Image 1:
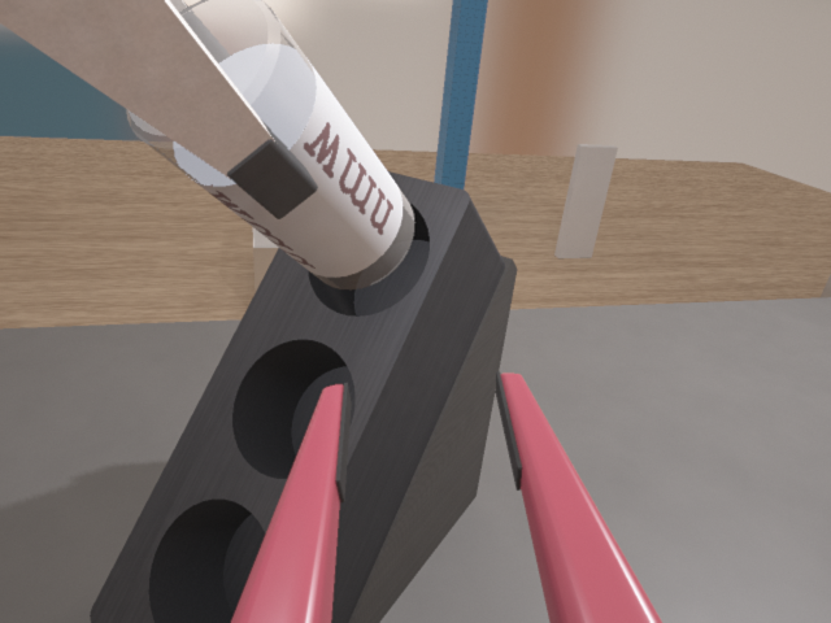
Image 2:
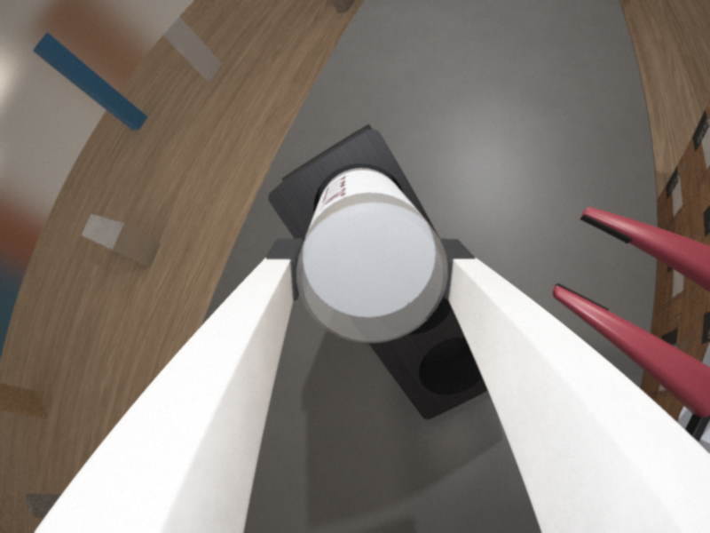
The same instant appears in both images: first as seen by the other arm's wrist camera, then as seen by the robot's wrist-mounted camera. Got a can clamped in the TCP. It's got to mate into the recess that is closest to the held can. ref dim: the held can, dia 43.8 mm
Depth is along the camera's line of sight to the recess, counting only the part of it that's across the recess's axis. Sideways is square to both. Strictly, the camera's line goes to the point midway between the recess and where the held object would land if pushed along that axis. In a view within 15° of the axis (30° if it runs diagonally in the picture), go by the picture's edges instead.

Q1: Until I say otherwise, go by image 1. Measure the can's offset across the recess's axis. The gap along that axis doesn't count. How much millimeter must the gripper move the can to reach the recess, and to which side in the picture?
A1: 2.8 mm to the left

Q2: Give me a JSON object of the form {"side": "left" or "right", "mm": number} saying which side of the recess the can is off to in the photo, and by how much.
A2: {"side": "right", "mm": 2.8}

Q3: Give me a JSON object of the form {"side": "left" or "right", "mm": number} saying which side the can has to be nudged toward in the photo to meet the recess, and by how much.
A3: {"side": "left", "mm": 2.8}
